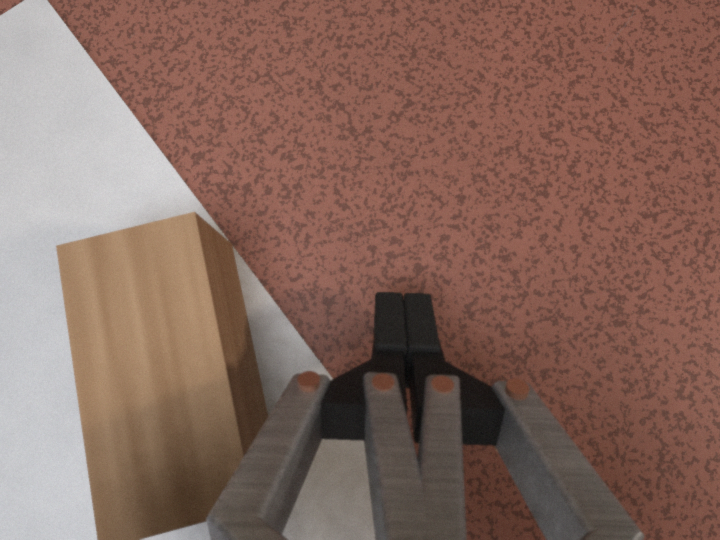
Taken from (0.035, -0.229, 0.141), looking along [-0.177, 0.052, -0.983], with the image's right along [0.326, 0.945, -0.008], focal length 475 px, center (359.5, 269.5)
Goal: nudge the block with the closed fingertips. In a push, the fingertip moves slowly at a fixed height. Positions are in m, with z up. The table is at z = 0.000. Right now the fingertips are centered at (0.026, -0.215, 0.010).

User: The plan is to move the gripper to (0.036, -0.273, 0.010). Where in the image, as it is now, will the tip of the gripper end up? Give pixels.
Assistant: (208, 416)

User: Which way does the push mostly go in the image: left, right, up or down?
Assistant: left

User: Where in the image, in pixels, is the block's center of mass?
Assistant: (177, 368)

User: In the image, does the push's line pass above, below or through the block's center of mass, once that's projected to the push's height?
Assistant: Below it

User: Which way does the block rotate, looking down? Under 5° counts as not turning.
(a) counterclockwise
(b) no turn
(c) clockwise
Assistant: c

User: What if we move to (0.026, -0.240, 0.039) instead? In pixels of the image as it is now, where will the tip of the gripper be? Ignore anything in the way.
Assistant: (303, 336)

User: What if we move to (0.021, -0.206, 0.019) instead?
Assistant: (432, 277)

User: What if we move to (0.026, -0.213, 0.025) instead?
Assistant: (414, 303)

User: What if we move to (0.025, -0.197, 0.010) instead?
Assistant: (461, 287)
